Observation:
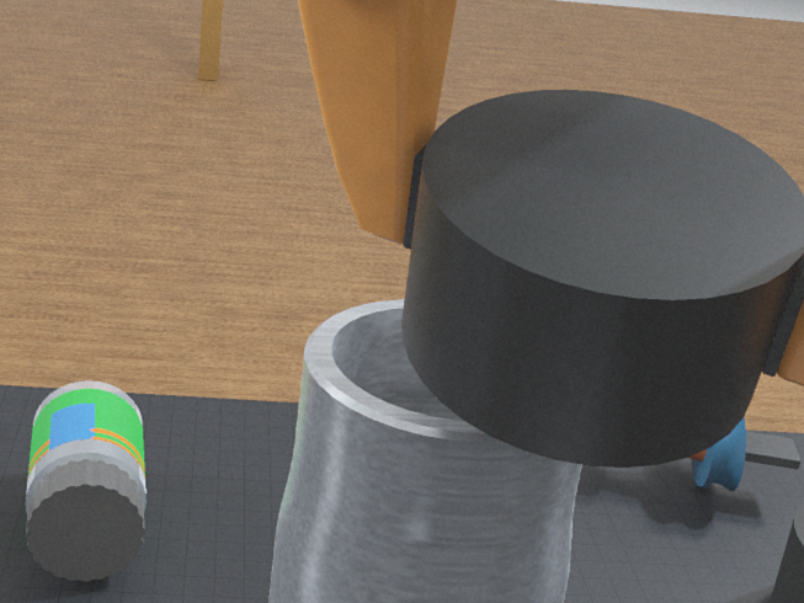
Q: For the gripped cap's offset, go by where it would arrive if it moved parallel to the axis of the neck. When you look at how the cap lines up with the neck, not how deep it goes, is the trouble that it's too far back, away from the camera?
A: No

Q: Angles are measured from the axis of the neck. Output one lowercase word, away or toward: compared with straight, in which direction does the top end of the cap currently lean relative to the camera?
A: toward

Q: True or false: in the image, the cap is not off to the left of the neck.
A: True

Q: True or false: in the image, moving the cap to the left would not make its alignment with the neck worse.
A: True
